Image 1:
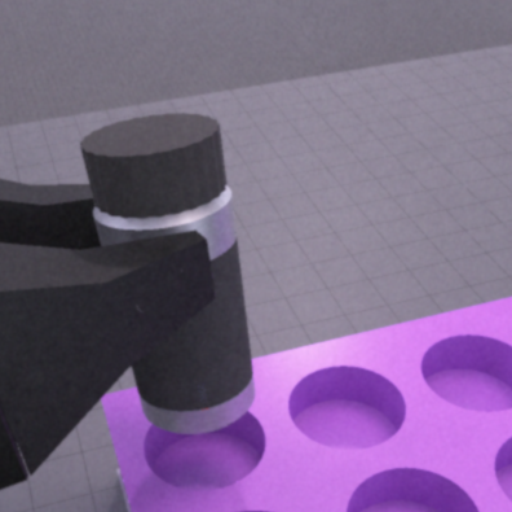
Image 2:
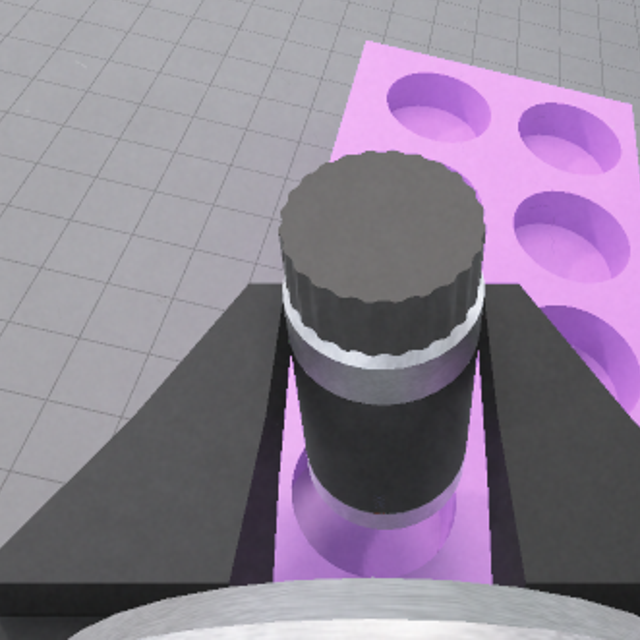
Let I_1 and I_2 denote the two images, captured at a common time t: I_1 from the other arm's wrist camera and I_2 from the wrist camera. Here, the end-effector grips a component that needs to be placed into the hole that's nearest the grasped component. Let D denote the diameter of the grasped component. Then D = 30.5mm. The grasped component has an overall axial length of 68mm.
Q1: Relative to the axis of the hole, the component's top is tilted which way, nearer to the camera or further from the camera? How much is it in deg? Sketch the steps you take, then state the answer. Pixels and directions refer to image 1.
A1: If it were straight, the component would be seen about 45° from end-on
It's seen about 56° from end-on
Its top leans 56 - 45 = 11° further from the camera, so its bottom points nearer to the camera
=> Further, 11°

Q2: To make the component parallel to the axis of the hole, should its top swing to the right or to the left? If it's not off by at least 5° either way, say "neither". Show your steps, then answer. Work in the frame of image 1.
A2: Bottom at (199, 403)
50 mm back along its center line: (165, 220)
If it were straight, that would be at (180, 237)
The difference has a component of 12.8 px to the left
At about 4.6 px/mm, that's 12.8 / 4.6 = 2.8 mm
Its top leans asin(2.8 / 50) = 3° that way, so its bottom points to the right
=> neither

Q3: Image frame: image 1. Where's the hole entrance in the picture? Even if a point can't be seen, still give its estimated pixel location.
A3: (204, 442)

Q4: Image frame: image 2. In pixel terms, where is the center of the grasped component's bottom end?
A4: (386, 456)

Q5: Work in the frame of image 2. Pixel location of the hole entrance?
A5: (375, 490)

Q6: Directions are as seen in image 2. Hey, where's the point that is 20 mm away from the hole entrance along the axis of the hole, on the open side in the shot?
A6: (392, 444)

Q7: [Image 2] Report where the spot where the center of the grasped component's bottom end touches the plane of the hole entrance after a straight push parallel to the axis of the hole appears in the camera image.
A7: (373, 490)

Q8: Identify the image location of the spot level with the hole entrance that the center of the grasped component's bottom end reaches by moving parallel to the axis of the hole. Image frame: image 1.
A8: (204, 441)
